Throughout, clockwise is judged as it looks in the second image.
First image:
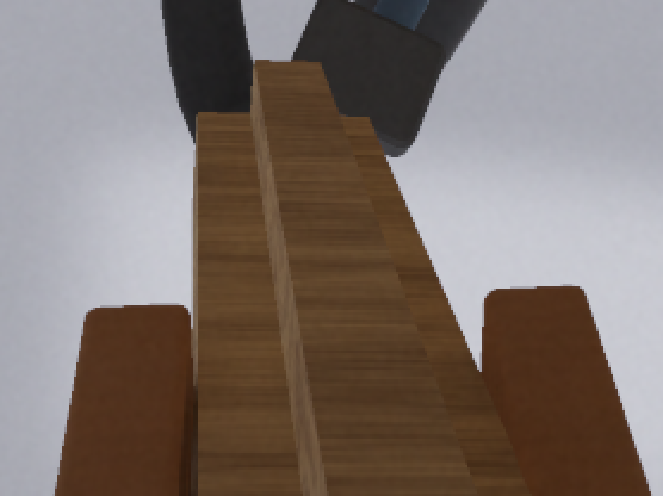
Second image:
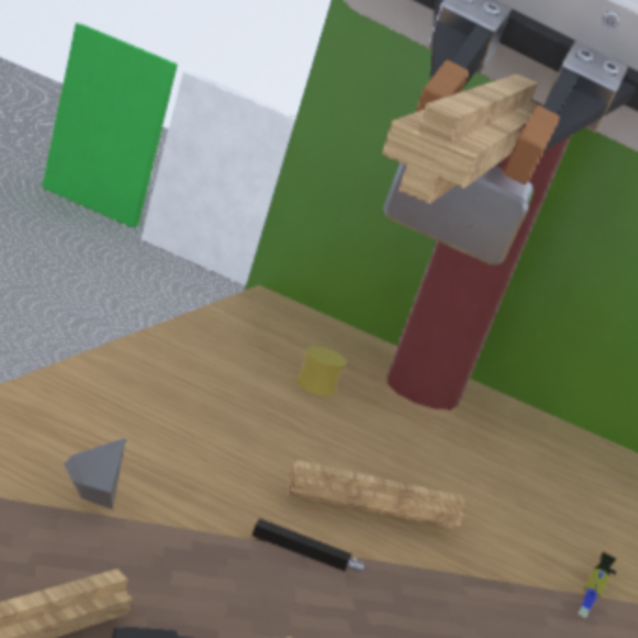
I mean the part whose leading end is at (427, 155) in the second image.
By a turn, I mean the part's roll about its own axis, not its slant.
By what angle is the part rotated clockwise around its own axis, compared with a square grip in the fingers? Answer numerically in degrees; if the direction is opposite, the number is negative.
-5

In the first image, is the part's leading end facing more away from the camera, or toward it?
Away

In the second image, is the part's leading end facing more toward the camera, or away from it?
Toward
